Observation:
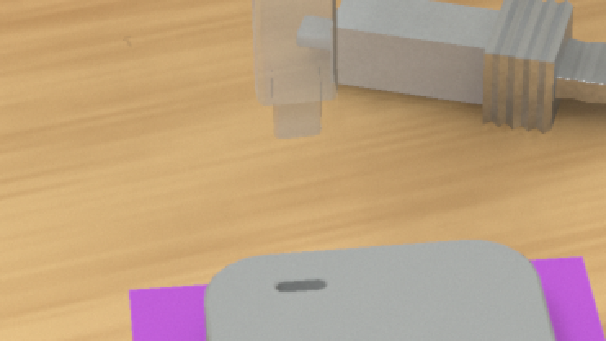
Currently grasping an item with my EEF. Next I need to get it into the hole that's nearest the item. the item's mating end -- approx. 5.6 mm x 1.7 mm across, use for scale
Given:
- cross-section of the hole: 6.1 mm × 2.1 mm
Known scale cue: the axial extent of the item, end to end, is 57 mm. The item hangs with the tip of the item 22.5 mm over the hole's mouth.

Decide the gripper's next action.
Roll the item 2.8 degrees clockwise, as seen from its top. Then push it straight in.
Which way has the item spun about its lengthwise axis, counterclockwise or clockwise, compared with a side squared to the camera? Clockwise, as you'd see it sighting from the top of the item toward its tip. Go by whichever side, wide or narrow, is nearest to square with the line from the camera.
Counterclockwise
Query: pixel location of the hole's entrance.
(301, 284)
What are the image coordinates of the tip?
(297, 133)
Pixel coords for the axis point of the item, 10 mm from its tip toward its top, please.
(295, 62)
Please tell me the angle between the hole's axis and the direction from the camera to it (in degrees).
50.7
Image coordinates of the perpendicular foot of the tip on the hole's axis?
(297, 133)
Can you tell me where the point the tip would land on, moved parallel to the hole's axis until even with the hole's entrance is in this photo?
(301, 283)
